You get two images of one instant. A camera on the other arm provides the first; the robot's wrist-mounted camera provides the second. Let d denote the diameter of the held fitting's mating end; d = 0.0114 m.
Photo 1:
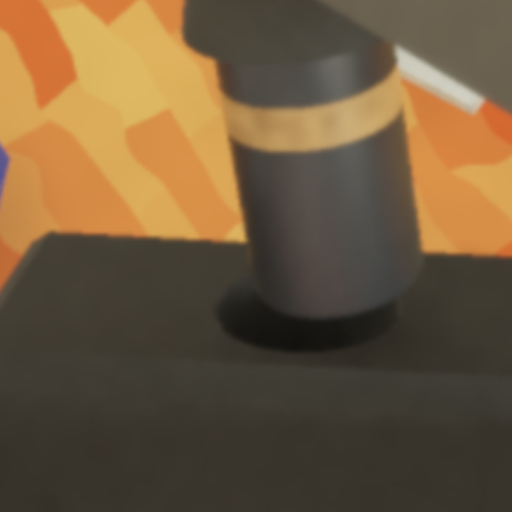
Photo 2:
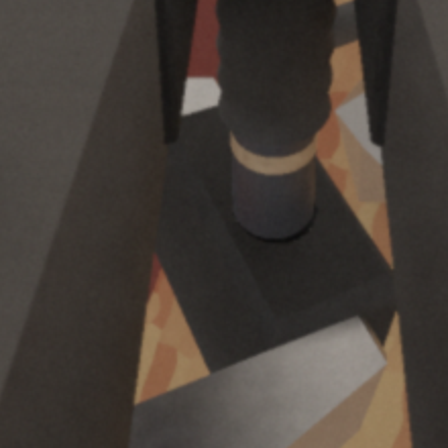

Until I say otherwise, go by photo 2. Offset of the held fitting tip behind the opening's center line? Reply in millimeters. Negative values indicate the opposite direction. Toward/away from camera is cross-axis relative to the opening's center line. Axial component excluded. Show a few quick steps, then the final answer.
Photo 2: tip at (273, 206), opening at (274, 204)
Photo 1: tip at (339, 274), opening at (308, 306)
Let g be the gap along the axis, d the offset away from photo 2's camera, and s the offset to the right in photo 2
s ≈ -0.1 mm
In photo 2 it looks -0.3 mm out along the axis: 0.61 g + 0.79 d = -0.3
In photo 1 it looks 2.1 mm out along the axis: 0.88 g + 0.34 d + 0.32 s = 2.1
Solving: g = 3.7 mm, d = -3.2 mm
Answer: -3.2
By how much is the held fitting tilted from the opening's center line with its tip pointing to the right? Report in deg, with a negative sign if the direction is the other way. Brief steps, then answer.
Tip at (273, 206)
30 mm back along its center line: (275, 36)
If it were straight, that would be at (304, 50)
The difference has a component of 31.1 px to the left
At about 8.14 px/mm, that's 31.1 / 8.14 = 3.8 mm
Its rear end leans asin(3.8 / 30) = 7° that way, so its tip points to the right
Answer: 7
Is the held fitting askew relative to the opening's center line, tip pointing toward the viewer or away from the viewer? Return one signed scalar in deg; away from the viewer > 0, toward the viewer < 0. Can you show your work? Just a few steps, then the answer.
If it were straight, the held fitting would be seen about 38° from end-on
It's seen about 42° from end-on
Its rear end leans 42 - 38 = 4° away from the viewer, so its tip points toward the viewer
Answer: -4
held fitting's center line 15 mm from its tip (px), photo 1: (308, 73)
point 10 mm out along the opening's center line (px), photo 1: (308, 174)
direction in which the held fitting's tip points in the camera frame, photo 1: [0.06, 0.91, 0.42]
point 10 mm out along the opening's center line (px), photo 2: (283, 159)
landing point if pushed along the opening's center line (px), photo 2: (270, 222)
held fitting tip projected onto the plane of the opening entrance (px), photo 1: (339, 322)
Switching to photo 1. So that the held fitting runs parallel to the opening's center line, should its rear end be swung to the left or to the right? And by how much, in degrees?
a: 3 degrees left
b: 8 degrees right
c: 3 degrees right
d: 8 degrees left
b
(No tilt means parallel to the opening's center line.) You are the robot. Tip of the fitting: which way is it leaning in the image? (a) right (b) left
a
